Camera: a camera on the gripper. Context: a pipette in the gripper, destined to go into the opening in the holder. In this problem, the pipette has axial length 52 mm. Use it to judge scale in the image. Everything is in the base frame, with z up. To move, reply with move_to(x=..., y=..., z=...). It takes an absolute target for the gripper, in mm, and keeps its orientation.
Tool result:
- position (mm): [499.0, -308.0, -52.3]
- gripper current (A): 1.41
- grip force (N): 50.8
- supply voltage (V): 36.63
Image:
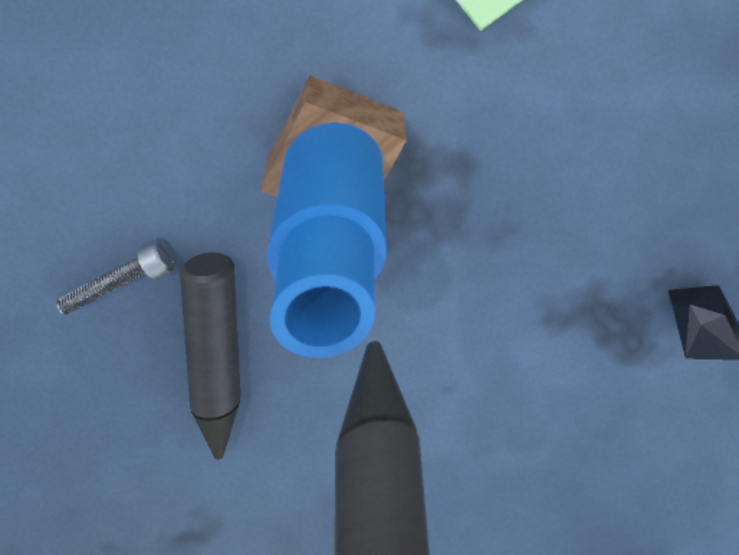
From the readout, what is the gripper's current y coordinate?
-308.0
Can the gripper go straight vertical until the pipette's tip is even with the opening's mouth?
move_to(x=499.0, y=-308.0, z=-60.7)
